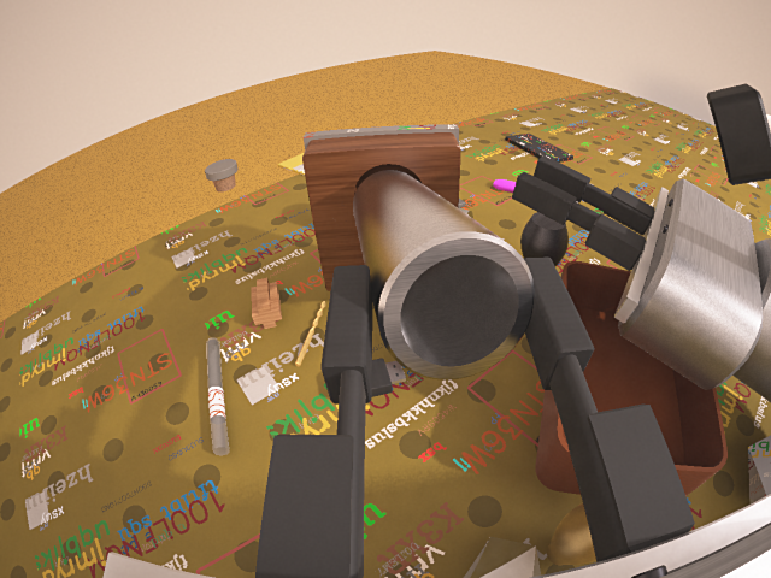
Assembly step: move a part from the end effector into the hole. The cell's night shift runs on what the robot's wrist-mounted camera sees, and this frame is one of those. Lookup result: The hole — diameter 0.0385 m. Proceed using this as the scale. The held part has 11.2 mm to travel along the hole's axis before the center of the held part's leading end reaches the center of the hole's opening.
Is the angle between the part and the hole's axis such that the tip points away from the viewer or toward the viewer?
away
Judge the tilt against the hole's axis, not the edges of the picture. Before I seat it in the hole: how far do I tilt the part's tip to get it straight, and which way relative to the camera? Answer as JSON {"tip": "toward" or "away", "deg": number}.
{"tip": "toward", "deg": 18}
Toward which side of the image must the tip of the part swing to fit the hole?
Right
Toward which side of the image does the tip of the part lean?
Left
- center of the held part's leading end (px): (389, 206)
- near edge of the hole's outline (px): (388, 164)
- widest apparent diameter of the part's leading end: 73 px
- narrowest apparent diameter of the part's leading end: 70 px
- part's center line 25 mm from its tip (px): (396, 216)
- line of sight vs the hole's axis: 28°
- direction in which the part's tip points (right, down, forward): [-0.14, -0.38, 0.91]
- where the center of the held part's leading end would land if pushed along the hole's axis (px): (389, 196)
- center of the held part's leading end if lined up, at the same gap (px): (389, 206)
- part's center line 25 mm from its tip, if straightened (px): (390, 232)
